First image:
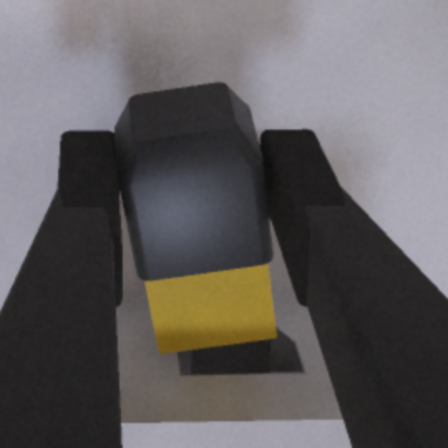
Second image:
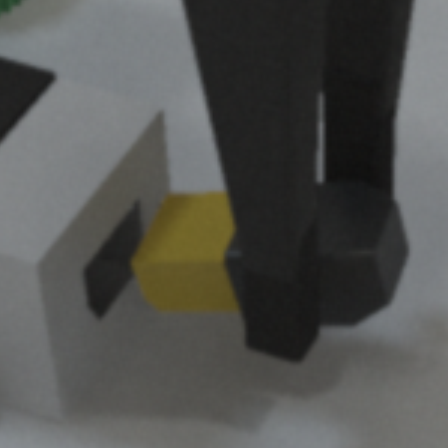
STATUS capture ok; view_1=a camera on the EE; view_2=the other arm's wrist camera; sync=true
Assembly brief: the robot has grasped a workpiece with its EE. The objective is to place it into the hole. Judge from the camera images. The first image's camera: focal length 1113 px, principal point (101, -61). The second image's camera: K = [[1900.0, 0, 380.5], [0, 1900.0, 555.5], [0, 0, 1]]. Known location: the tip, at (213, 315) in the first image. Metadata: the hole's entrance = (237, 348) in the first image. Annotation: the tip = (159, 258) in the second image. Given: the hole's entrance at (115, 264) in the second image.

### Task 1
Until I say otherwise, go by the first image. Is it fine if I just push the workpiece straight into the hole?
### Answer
No. Tilt the workpiece's tail end 7.2° to the right and 15.3° further from the camera, pivoting on its tip. Move the workpiece 4.1 mm to the right and 1.0 mm further from the camera. Then push it straight in.
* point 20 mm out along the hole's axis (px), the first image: (240, 239)
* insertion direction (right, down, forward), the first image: [0.00, 0.97, 0.24]
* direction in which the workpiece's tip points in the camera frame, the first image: [0.16, 0.87, 0.46]
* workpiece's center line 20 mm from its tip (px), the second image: (267, 255)
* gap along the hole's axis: 6.4 mm
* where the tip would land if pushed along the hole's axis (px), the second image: (126, 248)
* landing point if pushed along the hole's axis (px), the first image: (212, 350)
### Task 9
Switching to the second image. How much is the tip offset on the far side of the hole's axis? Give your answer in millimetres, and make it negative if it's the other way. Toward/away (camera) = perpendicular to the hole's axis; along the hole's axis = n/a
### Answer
2.6
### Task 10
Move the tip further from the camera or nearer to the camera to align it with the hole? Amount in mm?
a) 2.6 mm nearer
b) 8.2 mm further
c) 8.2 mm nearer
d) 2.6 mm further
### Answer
a
